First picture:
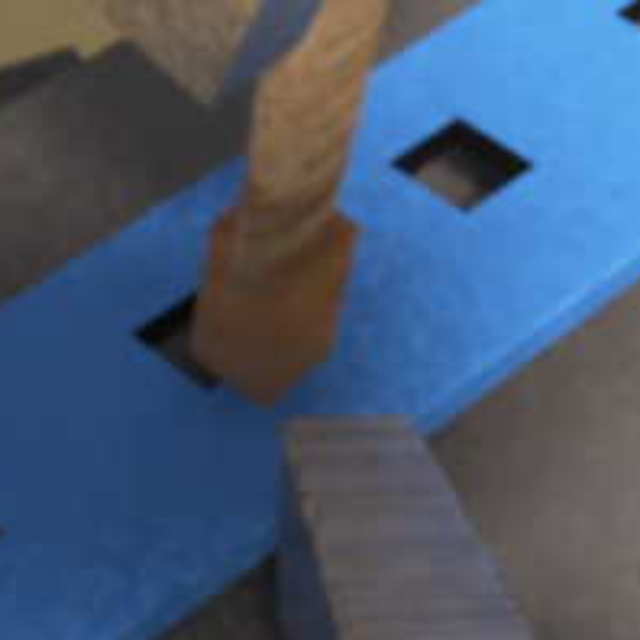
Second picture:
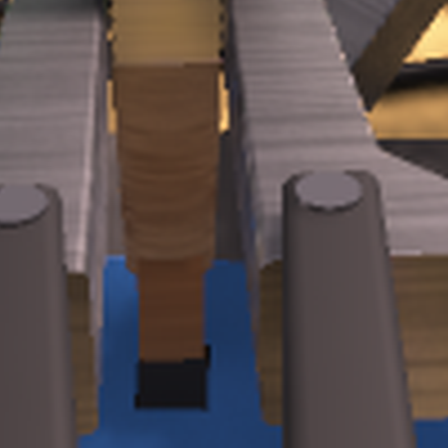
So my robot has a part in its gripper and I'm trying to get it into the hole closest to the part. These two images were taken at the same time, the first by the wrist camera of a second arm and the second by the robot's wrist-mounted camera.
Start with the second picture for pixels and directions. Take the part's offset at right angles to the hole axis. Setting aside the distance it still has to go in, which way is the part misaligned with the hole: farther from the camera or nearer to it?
Farther

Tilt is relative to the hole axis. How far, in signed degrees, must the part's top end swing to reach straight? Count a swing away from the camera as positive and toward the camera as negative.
-9°

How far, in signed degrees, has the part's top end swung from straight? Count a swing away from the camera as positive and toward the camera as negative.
+9°

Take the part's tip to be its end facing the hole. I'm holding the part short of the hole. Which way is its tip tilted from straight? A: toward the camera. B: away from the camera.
A

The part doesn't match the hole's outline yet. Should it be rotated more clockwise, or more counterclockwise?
It should be rotated more clockwise.

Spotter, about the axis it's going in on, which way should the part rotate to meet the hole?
Clockwise

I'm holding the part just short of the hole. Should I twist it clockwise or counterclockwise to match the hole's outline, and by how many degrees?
Clockwise, 5 degrees.
